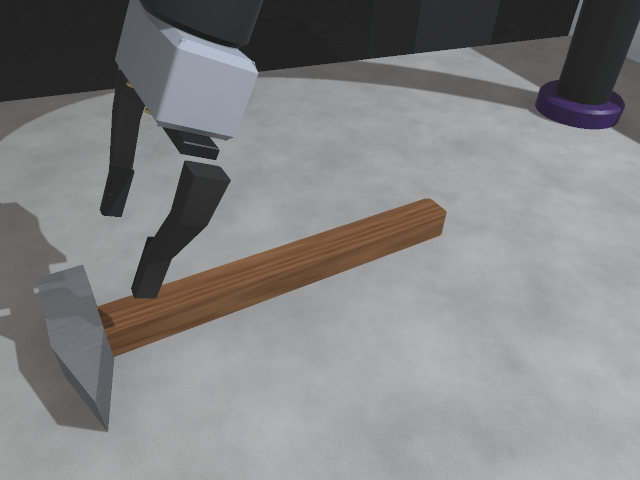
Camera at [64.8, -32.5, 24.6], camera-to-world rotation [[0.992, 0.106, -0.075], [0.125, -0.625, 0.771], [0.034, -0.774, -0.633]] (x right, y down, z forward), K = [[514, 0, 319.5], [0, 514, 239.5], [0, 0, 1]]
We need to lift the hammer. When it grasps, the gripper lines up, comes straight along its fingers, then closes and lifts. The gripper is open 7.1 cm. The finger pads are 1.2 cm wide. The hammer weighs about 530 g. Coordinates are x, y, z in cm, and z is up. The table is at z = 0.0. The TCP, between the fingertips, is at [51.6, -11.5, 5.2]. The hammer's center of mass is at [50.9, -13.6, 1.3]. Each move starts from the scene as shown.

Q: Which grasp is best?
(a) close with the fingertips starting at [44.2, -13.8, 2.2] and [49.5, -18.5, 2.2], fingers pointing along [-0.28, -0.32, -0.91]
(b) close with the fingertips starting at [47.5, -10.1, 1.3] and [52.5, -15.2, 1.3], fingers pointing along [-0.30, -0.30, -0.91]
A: (b)

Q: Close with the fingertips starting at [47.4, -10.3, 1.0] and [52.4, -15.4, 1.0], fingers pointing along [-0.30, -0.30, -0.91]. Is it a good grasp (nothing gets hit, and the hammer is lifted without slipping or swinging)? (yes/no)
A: yes

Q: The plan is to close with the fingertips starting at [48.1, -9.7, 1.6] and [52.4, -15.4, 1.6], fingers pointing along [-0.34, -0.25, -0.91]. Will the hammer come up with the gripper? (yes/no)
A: yes

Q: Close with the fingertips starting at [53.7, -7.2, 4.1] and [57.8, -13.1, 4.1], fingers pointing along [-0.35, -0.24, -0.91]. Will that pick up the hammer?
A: No

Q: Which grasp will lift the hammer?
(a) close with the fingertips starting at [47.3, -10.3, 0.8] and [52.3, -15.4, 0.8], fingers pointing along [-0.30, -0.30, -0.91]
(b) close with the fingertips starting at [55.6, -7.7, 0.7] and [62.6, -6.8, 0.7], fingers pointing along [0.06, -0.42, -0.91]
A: (a)

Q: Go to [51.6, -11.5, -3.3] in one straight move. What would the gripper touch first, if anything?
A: The table
